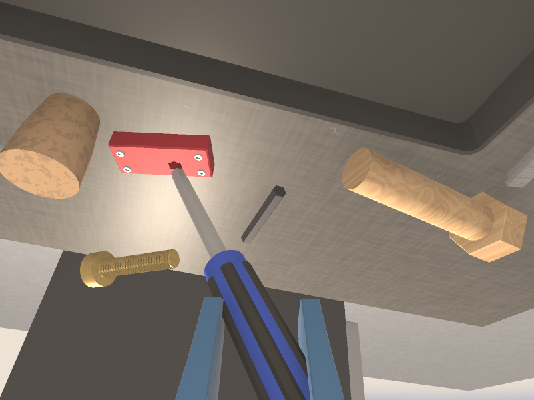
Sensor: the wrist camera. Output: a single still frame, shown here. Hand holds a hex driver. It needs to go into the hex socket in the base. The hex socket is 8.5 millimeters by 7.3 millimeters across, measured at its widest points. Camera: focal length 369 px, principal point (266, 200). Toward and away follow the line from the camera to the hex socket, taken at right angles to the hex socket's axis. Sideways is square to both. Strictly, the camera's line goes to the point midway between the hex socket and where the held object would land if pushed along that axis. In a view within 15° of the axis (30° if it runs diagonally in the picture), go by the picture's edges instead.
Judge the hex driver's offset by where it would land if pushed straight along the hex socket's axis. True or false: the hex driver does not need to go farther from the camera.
False

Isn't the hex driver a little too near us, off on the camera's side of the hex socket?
Yes

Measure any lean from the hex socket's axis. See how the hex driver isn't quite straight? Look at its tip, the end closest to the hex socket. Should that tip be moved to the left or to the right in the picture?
Right

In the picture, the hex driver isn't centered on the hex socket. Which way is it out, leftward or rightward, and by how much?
Rightward, 2.1 mm

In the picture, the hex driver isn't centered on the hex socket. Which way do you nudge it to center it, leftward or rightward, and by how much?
Leftward, 2.1 mm

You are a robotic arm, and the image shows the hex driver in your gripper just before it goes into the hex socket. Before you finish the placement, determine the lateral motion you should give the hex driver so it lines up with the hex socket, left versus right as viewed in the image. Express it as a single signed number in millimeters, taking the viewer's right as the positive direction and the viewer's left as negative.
-2.1 mm

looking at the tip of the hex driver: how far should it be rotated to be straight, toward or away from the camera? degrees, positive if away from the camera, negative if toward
-26°
